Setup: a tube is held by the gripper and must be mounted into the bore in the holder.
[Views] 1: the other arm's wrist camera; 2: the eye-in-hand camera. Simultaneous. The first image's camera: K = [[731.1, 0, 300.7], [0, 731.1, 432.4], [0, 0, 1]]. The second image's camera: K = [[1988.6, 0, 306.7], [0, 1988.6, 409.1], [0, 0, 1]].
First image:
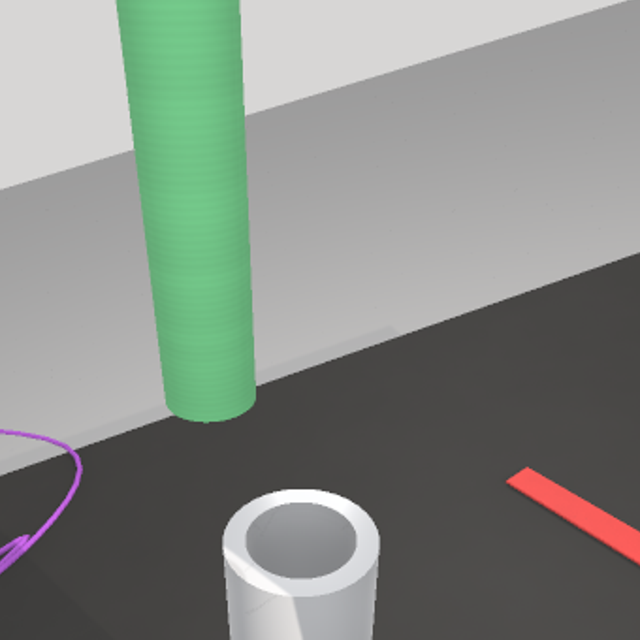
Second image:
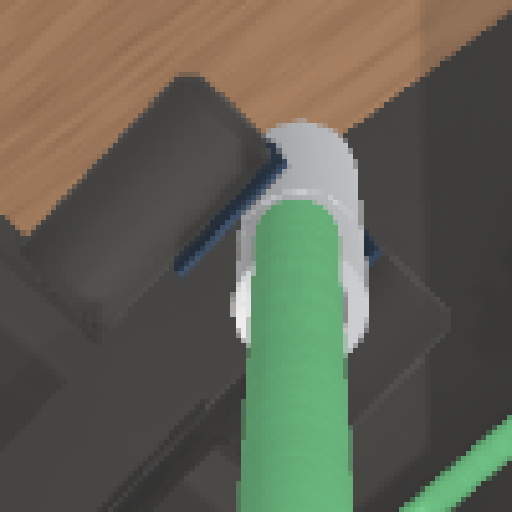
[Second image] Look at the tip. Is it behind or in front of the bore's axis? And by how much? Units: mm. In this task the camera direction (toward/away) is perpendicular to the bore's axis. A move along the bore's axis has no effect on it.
in front, 10.9 mm
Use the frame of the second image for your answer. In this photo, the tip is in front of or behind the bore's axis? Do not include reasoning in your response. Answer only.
in front
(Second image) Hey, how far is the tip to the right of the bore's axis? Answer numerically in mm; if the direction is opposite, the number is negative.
-0.4
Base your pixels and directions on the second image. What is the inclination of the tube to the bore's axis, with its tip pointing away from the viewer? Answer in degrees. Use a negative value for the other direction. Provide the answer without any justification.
0
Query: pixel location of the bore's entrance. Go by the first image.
(301, 538)
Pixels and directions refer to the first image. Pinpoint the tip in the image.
(211, 397)
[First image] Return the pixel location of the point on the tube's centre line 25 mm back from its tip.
(185, 84)
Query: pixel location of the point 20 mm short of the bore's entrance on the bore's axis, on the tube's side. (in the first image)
(301, 328)
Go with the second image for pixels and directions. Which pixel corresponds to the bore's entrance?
(300, 309)
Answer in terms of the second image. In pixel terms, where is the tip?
(296, 238)
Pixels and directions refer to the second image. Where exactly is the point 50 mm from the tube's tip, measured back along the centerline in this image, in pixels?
(295, 478)
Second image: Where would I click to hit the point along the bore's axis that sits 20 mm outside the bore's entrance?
(301, 390)
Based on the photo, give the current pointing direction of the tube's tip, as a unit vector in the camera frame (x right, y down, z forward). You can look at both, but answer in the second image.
[0.00, -0.41, 0.91]
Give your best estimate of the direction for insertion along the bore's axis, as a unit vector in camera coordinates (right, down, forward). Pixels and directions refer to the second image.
[0.00, -0.41, 0.91]
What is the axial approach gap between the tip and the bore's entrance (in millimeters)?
9.7 mm
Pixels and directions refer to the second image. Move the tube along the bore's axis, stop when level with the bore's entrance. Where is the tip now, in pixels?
(297, 205)
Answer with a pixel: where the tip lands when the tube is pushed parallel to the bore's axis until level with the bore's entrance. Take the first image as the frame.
(218, 484)
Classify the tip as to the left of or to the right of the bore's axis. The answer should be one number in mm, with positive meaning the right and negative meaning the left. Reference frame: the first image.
-7.3
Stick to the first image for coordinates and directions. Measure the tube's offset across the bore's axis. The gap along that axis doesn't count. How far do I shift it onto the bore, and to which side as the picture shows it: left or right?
7.3 mm to the right
